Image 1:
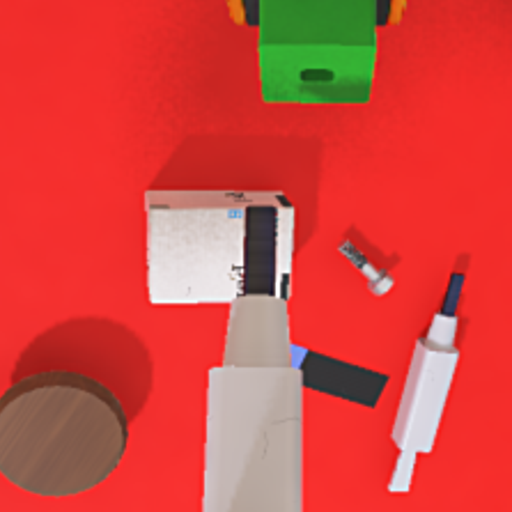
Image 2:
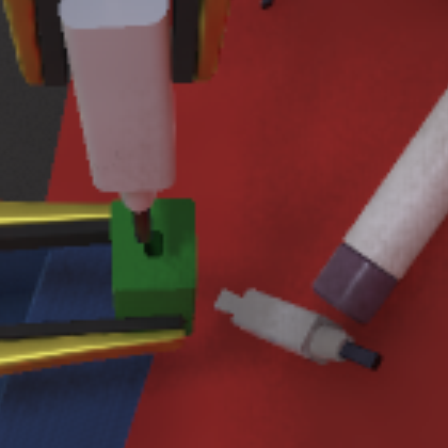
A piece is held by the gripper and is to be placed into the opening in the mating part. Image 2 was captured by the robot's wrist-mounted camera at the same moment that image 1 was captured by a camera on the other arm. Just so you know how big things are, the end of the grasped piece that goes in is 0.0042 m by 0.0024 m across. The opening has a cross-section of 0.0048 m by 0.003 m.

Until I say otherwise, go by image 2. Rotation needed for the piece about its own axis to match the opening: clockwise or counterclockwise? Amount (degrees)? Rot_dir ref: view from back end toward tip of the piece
Can't tell exactly from this view: probably between 5° clockwise and 24° counterclockwise. A closer look or another angle would help.
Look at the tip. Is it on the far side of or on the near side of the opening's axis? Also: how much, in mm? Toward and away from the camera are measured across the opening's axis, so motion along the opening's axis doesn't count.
Near side, 7.3 mm
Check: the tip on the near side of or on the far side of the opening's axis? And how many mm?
Near side, 7.3 mm
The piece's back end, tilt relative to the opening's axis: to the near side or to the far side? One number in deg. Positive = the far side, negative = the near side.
0
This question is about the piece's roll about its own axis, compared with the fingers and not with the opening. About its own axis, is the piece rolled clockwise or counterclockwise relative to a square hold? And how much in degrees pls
Hard to tell from this view: probably between 23° clockwise and 6° counterclockwise. I'd look again from closer, or from another side.
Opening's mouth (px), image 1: (316, 75)
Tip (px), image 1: (261, 209)
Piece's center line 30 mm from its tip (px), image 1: (255, 435)
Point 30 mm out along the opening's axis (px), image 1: (316, 278)
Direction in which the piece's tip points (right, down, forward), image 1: [0.00, -0.95, 0.31]
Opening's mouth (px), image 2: (153, 243)
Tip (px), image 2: (143, 229)
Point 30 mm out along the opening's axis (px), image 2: (153, 151)
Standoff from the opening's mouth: 21.1 mm
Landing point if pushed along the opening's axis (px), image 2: (144, 286)
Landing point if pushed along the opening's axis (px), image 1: (263, 68)
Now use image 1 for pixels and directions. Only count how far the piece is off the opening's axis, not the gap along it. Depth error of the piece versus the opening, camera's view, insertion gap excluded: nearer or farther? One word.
nearer
